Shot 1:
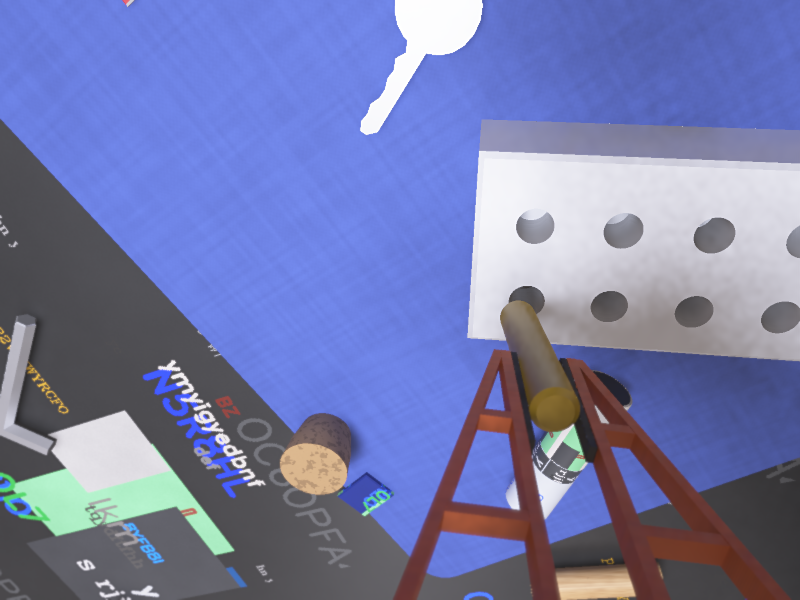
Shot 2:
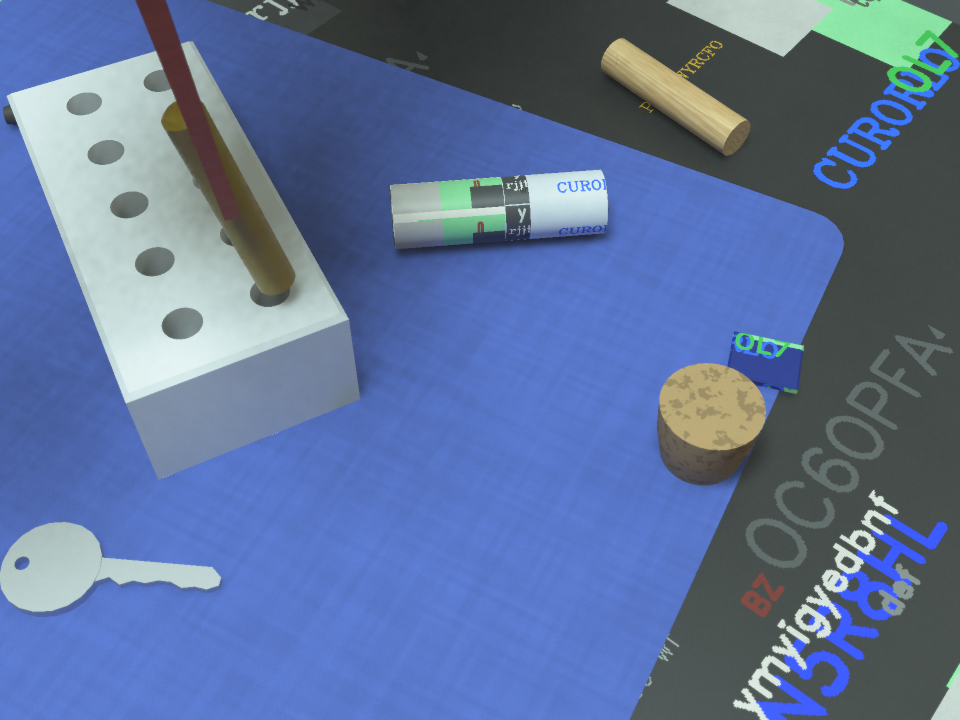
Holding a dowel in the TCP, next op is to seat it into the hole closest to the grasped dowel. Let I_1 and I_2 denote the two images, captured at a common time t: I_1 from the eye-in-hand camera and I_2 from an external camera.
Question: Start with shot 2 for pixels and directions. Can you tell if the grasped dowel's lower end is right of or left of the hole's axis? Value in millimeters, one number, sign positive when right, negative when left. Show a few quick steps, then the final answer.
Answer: Tip at x=278, y=282, hole at x=270, y=291
Gap along the axis ≈ 5.6 mm
Pushed straight in, it lands at x=281, y=296
Its miss has a component of 9.9 px right
Scale that way ≈ 3.66 px/mm
Offset = 9.9 / 3.66 = 2.7 mm
Answer: 2.7
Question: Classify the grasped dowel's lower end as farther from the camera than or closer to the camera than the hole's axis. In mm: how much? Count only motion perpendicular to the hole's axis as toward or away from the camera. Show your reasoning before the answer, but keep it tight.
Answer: Shot 2: tip at x=278, y=282, hole at x=270, y=291
Shot 1: tip at x=517, y=315, hole at x=526, y=301
Let g be the gap along the axis, d the offset away from shot 2's camera, and s the offset to the right in shot 2
s ≈ 2.7 mm
In shot 2 it looks 1.9 mm out along the axis: 0.66 g + 0.75 d = 1.9
In shot 1 it looks -3.3 mm across the axis (right is positive): 0.93 d - 0.37 s = -3.3
Solving: g = 5.7 mm, d = -2.5 mm
Answer: closer, 2.5 mm
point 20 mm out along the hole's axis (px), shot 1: x=529, y=335
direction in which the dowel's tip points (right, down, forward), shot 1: [0.04, -0.30, 0.95]
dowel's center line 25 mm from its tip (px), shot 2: x=243, y=221
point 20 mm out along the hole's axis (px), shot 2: x=259, y=242
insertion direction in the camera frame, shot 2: [0.00, 0.60, 0.80]
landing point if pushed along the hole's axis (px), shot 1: x=516, y=306
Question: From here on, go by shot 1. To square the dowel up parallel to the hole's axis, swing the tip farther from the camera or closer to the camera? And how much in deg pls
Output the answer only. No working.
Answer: closer, 11°
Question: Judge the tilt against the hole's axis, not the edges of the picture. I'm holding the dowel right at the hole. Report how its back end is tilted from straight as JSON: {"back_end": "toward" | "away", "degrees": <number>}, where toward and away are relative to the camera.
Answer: {"back_end": "toward", "degrees": 11}
